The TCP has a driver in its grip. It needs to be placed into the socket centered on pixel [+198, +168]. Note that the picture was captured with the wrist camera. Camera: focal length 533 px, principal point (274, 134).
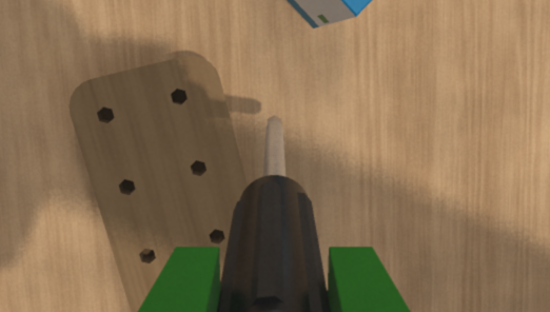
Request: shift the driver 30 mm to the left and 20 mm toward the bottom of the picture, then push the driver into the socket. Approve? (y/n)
No. Tilt the driver's back end 8° to the right and 8° toward the top of the picture, pivoting on its leading end. Turn it 13° anticlockwise, as seen from its back end. Then make that move, and push it straight in.
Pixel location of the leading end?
(274, 122)
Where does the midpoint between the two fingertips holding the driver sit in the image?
(274, 305)
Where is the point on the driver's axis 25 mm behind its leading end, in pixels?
(274, 140)
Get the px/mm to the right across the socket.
2.4
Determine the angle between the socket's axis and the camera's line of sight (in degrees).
12
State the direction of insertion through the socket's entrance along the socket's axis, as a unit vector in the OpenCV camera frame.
[-0.13, -0.14, 0.98]
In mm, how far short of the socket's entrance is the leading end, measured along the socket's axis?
Unclear when looking along the axis: about 0 to 23 mm. A look from the side would settle it.
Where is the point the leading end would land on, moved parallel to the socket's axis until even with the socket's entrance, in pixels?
(270, 119)
